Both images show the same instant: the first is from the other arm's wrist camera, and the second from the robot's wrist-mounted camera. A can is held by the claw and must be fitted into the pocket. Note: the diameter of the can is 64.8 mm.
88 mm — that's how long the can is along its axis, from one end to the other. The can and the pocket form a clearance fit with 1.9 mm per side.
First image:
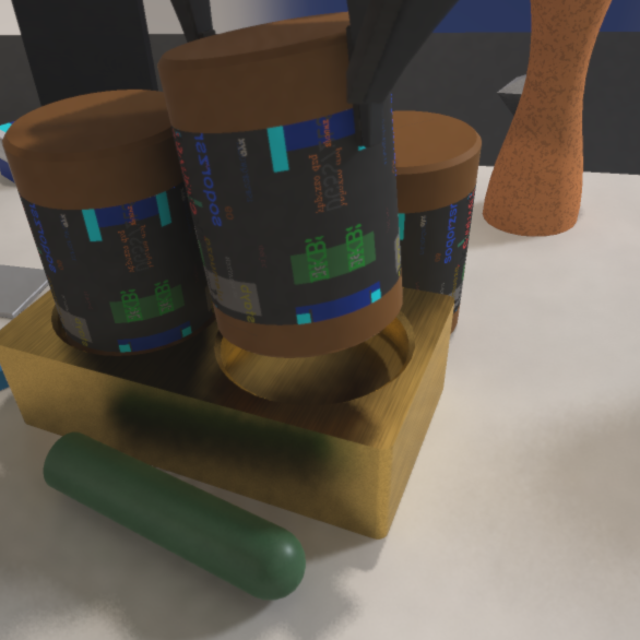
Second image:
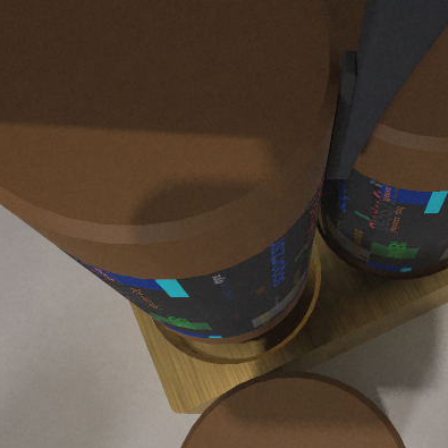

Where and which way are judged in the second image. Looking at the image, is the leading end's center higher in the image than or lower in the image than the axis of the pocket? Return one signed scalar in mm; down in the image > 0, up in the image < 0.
-1.4
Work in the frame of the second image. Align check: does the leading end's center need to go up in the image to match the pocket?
No
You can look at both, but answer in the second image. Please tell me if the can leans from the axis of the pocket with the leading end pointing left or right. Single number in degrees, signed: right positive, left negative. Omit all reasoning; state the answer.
-8.0
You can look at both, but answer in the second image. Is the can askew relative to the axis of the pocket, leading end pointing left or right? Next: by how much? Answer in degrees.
8.0° left
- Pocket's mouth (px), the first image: x=313, y=337
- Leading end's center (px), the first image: x=308, y=310
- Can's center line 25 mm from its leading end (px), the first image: x=299, y=244
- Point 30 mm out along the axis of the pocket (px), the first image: x=310, y=266
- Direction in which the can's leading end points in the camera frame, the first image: [0.17, 0.83, 0.53]
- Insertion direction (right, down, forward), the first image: [0.09, 0.77, 0.63]
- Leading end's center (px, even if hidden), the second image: x=222, y=260
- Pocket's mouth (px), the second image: x=231, y=275
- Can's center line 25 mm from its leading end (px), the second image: x=210, y=229
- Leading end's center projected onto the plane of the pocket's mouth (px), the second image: x=231, y=271
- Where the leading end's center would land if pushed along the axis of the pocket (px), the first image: x=310, y=339
